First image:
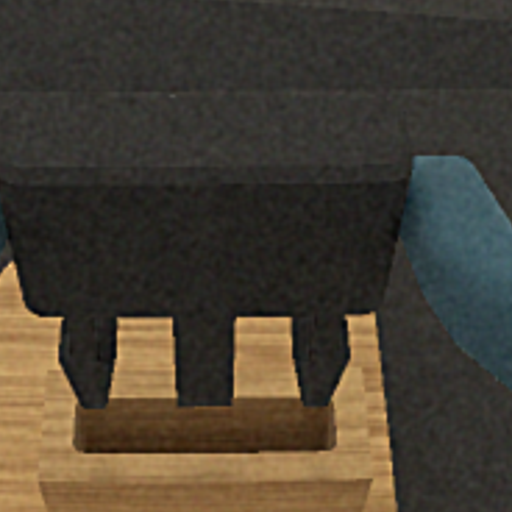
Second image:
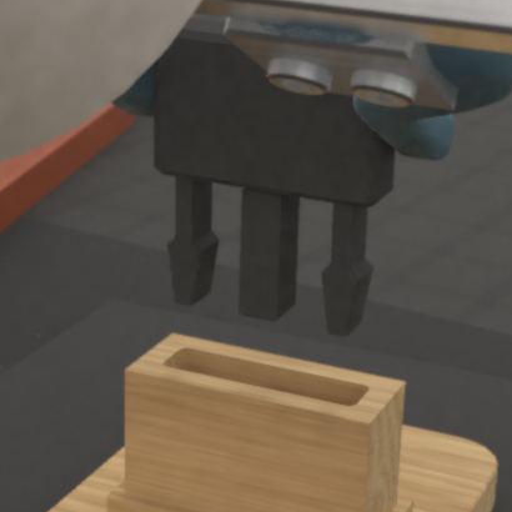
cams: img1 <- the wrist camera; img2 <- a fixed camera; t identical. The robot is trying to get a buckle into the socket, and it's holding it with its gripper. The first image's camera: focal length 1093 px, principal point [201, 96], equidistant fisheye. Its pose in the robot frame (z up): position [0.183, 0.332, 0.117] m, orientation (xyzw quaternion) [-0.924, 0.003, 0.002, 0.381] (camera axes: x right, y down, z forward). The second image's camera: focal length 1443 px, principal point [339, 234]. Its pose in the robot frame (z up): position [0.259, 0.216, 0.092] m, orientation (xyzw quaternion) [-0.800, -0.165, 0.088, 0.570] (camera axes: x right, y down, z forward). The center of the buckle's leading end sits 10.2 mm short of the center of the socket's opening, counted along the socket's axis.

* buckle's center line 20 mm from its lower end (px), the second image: [271, 179]
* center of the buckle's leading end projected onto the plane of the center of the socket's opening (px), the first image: [204, 425]
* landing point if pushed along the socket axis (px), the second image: [265, 375]
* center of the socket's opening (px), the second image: [265, 375]
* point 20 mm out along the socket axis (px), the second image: [269, 247]
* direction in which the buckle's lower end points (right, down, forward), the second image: [-0.05, 0.94, 0.33]
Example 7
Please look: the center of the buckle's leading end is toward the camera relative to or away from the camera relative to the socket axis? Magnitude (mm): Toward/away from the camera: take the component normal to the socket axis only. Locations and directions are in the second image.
0.0 mm
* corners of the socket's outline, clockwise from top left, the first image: [75, 397], [333, 395], [338, 450], [72, 452]
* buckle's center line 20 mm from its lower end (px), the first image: [203, 277]
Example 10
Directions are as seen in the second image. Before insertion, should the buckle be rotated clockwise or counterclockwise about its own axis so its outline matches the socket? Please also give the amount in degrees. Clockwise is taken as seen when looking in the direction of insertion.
0 degrees
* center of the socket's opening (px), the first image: [204, 425]
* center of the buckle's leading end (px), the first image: [204, 382]
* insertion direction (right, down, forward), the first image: [0.01, 0.70, 0.71]
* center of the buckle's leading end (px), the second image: [267, 311]
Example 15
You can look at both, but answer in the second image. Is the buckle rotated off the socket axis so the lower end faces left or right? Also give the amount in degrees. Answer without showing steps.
0 degrees
